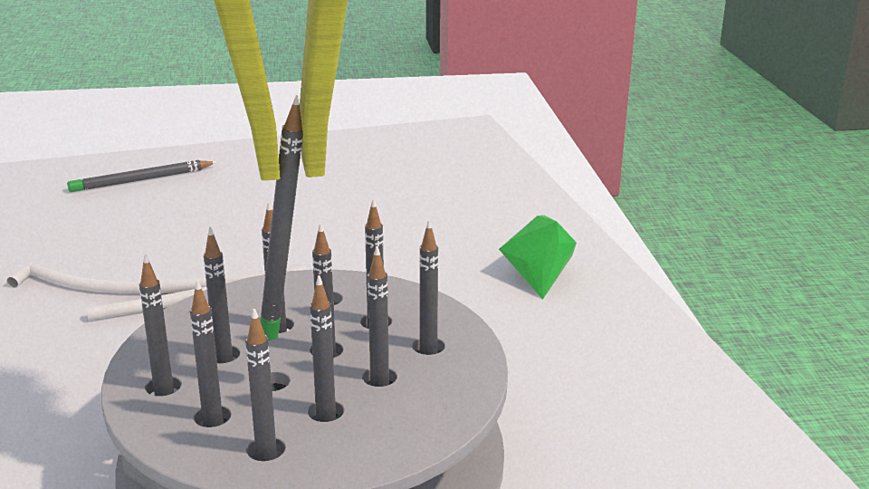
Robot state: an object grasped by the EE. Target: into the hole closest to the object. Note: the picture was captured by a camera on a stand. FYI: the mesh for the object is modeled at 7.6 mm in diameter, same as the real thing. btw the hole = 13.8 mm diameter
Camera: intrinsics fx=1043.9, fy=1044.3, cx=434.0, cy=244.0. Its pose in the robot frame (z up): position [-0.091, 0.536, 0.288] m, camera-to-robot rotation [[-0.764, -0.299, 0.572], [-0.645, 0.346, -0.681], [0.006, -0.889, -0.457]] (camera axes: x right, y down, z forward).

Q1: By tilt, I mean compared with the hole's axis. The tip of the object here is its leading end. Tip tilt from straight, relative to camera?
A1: 3° away from the camera.
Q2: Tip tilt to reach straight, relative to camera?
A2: 3° toward the camera.
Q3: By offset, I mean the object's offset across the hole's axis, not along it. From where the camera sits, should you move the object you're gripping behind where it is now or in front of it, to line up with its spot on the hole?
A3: Behind
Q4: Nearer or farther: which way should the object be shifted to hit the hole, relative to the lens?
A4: Farther
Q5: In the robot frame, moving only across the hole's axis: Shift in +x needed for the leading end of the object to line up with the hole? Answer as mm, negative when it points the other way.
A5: 1
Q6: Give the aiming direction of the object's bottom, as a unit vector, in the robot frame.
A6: [0.14, 0.09, -0.99]
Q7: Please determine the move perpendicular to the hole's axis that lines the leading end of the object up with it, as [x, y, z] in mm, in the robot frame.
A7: [1.1, -1.2, 0.0]
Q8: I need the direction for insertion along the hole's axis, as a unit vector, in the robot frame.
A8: [0.00, 0.00, -1.00]
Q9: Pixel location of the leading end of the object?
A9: [268, 336]
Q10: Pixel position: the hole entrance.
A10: [272, 381]
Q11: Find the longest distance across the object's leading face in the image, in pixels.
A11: 15 px
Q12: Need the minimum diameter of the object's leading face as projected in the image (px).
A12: 8 px
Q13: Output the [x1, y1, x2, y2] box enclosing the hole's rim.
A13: [255, 371, 289, 390]
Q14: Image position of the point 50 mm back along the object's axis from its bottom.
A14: [281, 224]
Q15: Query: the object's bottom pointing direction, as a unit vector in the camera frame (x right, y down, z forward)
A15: [-0.17, 0.86, 0.47]
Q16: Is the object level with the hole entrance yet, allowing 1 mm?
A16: no
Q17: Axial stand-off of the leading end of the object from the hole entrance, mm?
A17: 22 mm
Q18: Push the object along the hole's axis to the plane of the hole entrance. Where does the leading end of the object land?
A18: [271, 383]
